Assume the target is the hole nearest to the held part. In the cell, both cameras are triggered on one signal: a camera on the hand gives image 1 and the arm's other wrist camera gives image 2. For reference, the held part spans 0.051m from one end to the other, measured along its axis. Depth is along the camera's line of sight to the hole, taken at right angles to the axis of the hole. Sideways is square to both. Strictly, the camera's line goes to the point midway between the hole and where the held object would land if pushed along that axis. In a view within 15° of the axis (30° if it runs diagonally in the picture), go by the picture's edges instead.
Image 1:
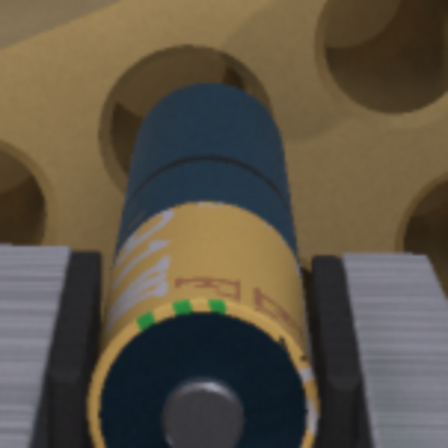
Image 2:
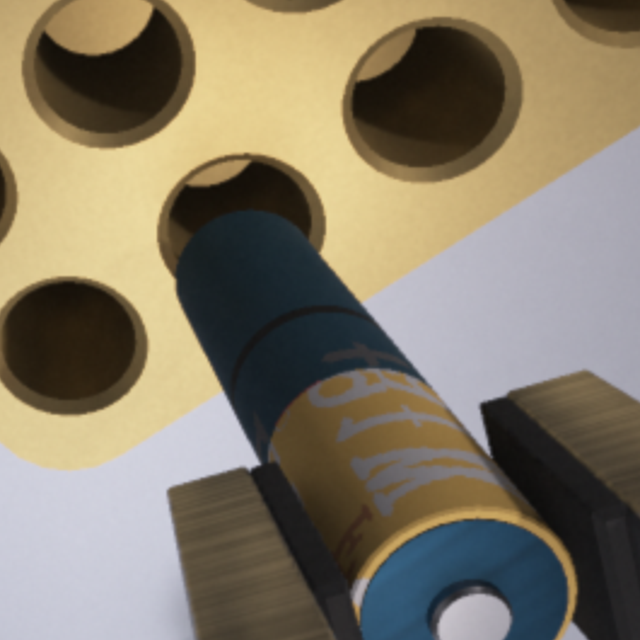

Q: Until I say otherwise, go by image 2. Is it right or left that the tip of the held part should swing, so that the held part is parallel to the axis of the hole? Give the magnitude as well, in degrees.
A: right, 6°

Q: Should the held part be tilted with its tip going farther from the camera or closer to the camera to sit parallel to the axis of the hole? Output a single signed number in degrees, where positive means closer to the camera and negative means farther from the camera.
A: 0

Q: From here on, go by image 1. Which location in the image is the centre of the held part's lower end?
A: (209, 154)

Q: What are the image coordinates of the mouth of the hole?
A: (187, 132)

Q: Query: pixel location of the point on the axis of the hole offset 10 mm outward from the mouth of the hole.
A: (196, 162)

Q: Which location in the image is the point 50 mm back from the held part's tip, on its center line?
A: (203, 413)

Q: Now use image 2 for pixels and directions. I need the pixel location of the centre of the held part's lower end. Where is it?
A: (243, 274)

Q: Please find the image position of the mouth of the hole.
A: (240, 231)

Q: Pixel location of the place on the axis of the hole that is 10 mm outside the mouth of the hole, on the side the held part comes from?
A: (257, 273)

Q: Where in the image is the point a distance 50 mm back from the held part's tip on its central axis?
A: (464, 610)

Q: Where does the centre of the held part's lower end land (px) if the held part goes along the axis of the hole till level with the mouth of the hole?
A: (230, 237)

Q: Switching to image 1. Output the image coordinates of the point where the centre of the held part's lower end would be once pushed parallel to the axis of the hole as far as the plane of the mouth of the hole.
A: (199, 128)
